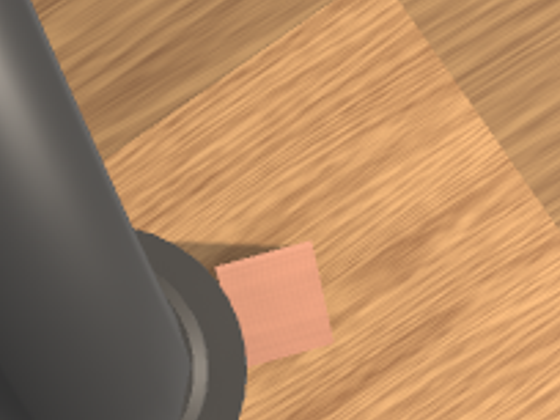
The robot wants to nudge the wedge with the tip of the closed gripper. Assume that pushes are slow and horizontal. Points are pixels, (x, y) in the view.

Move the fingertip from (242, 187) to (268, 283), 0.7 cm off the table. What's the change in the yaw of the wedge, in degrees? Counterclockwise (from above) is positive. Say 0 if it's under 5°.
0

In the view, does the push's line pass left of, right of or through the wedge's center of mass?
Through it

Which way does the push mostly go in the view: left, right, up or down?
down
